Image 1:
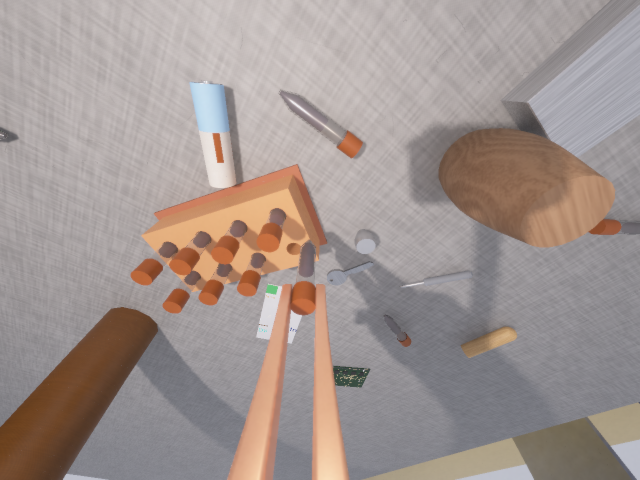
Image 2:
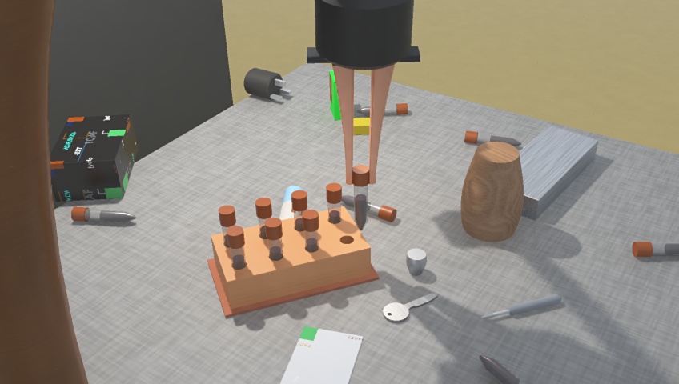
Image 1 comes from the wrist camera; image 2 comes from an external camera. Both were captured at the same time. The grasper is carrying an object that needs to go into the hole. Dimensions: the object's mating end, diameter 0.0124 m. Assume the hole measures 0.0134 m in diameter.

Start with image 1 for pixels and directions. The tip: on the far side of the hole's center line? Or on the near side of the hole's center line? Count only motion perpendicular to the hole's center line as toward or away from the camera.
Near side
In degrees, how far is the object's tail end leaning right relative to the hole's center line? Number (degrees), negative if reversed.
0
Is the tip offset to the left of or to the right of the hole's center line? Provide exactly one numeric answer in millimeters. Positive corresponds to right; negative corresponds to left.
11.6
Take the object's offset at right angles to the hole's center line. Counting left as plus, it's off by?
-11.6 mm
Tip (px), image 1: (309, 241)
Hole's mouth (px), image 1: (294, 249)
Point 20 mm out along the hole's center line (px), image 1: (291, 263)
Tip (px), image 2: (360, 230)
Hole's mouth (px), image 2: (346, 239)
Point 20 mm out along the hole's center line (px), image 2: (346, 222)
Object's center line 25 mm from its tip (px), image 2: (360, 208)
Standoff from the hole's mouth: 2.7 mm
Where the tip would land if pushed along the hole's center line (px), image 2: (360, 232)
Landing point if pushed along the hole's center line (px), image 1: (309, 239)
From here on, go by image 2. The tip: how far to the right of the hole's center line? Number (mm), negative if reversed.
13.1
